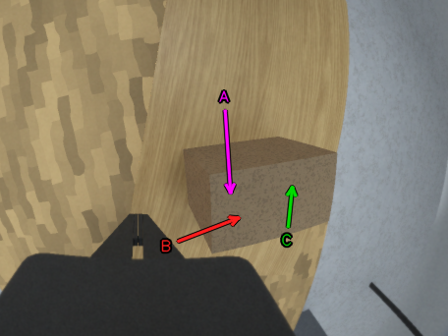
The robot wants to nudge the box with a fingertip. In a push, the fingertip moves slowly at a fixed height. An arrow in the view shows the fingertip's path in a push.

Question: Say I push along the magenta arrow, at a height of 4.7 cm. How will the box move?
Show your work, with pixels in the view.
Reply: The push goes from (225, 110) to (230, 192).
In the view, it goes mostly down.
The center of mass is at (255, 182).
The push's line passes left of the center of mass.
Pushing down, left of the center of mass, turns it counterclockwise.
Answer: It slides, and turns counterclockwise by about 20° (seen from above).
